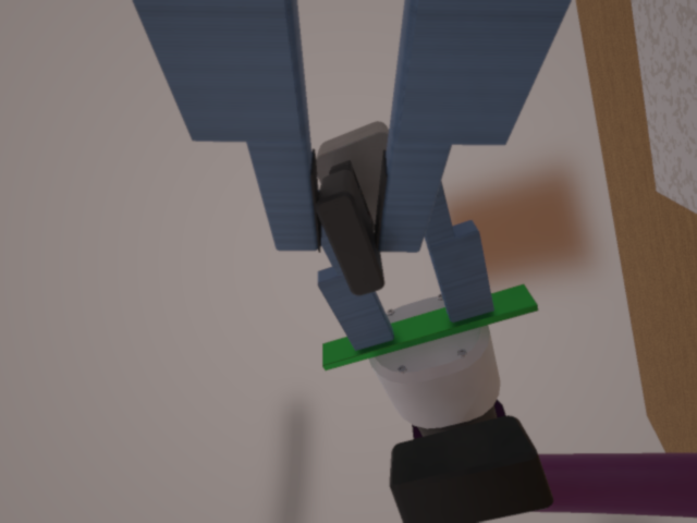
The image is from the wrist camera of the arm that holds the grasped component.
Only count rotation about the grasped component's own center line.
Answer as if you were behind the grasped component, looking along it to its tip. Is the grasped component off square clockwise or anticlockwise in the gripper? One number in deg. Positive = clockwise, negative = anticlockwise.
-20.6

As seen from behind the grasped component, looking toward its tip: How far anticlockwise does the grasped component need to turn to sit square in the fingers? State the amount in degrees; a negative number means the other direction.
-20.6

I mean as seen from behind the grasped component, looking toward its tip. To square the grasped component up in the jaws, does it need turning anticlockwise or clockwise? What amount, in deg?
clockwise, 20.6°

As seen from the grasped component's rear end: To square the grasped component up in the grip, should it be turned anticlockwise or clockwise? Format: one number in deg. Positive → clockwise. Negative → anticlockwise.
20.6
